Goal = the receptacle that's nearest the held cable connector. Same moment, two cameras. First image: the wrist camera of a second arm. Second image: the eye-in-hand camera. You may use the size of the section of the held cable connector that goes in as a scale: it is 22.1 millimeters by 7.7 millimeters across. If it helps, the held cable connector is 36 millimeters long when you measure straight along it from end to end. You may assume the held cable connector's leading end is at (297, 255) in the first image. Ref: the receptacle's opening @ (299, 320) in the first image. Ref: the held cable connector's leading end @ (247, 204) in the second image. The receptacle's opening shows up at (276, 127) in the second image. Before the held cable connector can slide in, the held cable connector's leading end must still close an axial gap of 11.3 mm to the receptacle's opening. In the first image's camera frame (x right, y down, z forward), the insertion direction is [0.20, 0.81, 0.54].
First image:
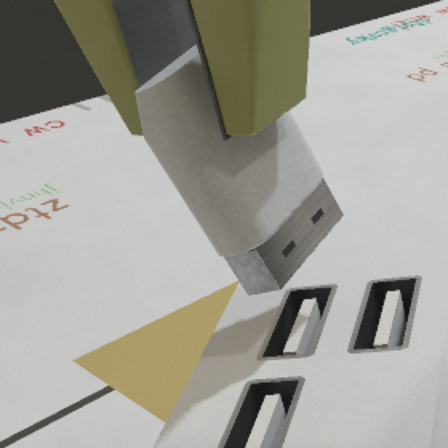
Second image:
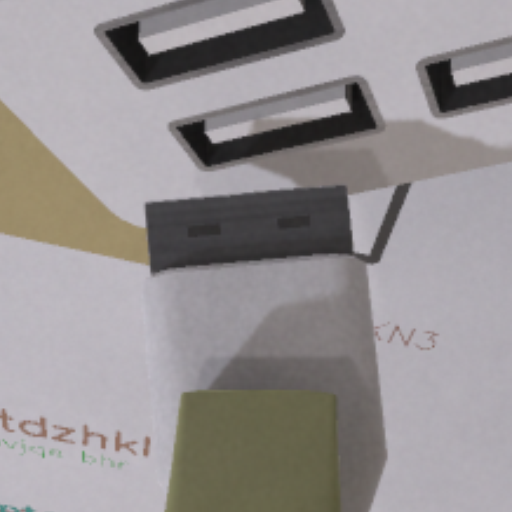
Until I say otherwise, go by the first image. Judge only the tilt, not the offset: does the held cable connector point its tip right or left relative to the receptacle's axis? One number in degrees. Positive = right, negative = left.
15.7

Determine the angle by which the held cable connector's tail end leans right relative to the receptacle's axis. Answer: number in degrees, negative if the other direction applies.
-15.7

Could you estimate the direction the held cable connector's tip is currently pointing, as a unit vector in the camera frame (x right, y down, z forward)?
[0.47, 0.76, 0.46]

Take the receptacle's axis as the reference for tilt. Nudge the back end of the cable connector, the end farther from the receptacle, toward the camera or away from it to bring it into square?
Toward the camera

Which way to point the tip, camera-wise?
Away from the camera.

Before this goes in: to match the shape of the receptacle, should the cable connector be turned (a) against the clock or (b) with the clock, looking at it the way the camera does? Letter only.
a

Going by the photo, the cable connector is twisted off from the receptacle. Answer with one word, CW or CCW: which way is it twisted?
CW

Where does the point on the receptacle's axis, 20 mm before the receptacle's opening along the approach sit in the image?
(271, 216)

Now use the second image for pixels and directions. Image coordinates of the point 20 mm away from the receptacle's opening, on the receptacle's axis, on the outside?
(273, 275)

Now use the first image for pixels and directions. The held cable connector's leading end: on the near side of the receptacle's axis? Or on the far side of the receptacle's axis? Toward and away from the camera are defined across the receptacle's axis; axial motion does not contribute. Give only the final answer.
far side

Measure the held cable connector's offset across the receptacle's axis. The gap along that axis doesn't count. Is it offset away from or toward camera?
Away

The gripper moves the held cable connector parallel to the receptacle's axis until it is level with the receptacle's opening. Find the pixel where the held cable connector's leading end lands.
(312, 311)

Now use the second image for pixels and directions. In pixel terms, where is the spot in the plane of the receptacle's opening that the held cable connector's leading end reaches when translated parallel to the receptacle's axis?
(250, 122)
